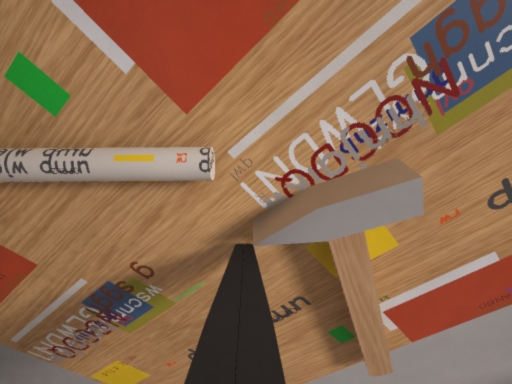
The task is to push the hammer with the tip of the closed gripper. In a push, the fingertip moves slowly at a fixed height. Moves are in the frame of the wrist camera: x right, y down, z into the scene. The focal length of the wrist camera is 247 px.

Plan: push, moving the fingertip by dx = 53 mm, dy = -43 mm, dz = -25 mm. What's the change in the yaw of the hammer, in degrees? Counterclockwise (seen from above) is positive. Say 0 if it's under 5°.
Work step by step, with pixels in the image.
The push goes from (244, 248) to (345, 175).
In the image, it goes mostly right.
The center of mass is at (345, 221). Projected to the push's height, it's at (342, 215).
The push's line passes above the center of mass.
Pushing right, above the center of mass, turns it clockwise.
Answer: -44
